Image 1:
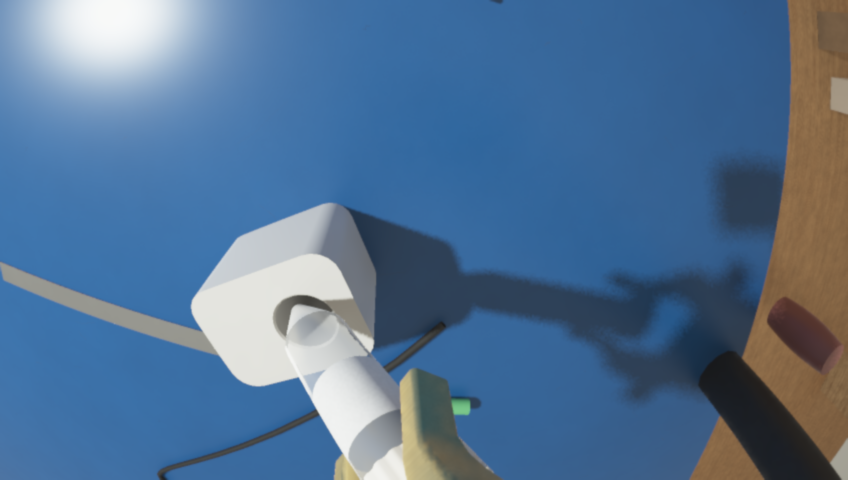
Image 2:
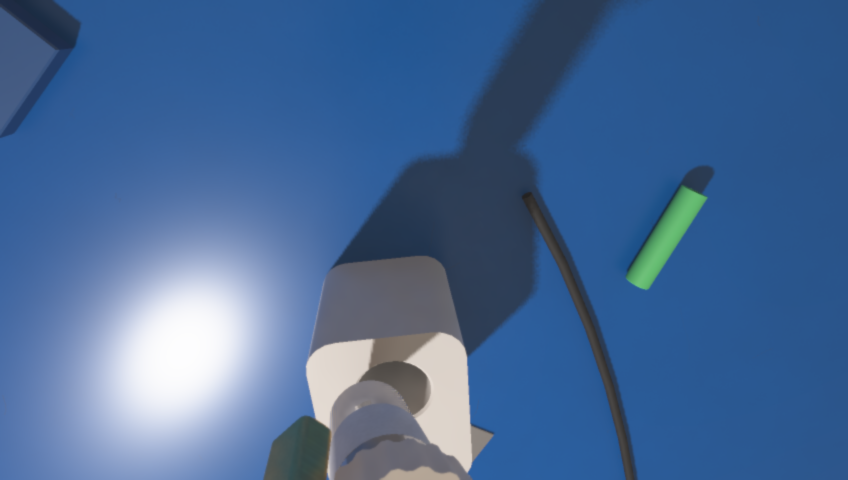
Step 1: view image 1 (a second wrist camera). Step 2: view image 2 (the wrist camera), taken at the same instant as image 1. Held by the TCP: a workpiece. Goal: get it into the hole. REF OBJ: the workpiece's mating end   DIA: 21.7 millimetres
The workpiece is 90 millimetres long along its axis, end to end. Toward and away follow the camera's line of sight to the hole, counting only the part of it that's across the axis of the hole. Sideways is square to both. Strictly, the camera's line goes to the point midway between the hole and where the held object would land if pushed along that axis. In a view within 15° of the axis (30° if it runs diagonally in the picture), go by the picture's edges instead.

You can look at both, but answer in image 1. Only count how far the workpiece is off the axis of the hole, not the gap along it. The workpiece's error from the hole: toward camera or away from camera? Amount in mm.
Toward camera, 9.0 mm.

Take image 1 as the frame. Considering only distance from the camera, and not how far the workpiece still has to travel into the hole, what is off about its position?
It is too close to the camera

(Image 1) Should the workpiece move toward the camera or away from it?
away

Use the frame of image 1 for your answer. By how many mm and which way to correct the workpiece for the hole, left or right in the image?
3.7 mm right

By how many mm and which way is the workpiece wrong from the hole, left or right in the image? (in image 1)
3.7 mm left

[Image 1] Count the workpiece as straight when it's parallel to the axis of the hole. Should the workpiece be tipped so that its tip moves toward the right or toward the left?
Its tip should move toward the right.

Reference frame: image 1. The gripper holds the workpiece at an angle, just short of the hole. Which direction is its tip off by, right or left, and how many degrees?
Left, 26 degrees
